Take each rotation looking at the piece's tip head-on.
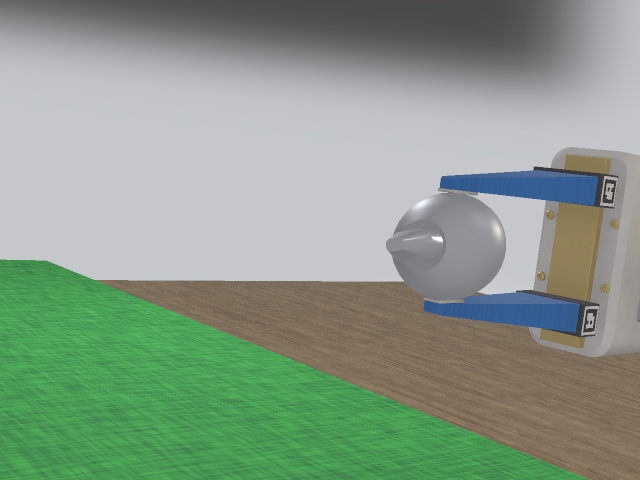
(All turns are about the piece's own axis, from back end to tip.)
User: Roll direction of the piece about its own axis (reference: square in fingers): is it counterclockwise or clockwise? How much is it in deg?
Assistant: Counterclockwise, 15 deg
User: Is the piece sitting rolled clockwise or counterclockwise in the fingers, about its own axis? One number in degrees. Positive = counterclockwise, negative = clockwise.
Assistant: 15
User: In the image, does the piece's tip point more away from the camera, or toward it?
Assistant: Toward
